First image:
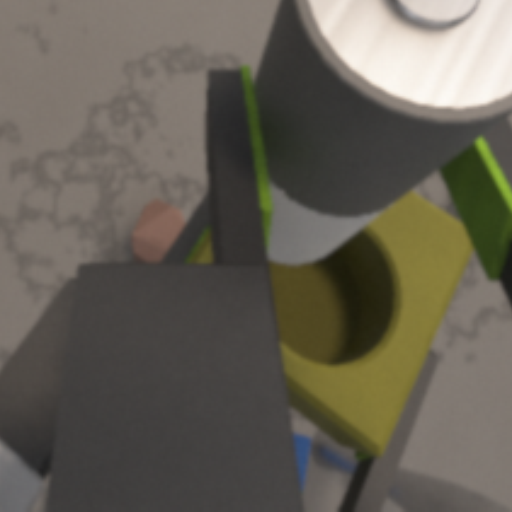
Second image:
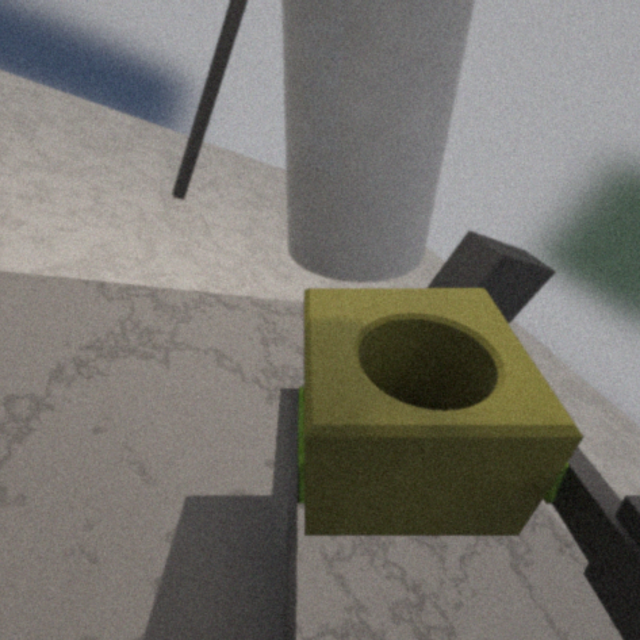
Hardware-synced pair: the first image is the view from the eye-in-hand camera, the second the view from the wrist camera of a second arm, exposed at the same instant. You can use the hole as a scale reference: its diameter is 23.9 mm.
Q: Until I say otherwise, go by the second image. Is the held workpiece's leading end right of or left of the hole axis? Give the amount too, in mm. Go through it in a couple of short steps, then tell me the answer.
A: Leading end at [354, 249], hole at [426, 355]
Gap along the axis ≈ 18.2 mm
Pushed straight in, it lands at [347, 339]
Its miss has a component of 81.0 px left
Scale that way ≈ 5.69 px/mm
Offset = 81.0 / 5.69 = 14.2 mm
Final answer: left, 14.2 mm
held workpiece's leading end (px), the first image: [287, 192]
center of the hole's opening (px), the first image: [326, 284]
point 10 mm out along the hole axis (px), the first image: [339, 277]
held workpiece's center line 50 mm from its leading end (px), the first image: [364, 80]
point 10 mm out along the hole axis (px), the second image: [438, 308]
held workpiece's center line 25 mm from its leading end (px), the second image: [370, 59]
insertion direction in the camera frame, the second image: [0.00, 0.80, 0.60]
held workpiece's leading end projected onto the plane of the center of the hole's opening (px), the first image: [271, 215]
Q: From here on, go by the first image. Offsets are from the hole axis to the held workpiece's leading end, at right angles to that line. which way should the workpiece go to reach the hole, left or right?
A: right
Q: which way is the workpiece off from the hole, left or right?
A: left
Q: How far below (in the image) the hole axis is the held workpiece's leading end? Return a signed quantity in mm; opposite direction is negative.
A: -11.3
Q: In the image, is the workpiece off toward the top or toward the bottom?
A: Top
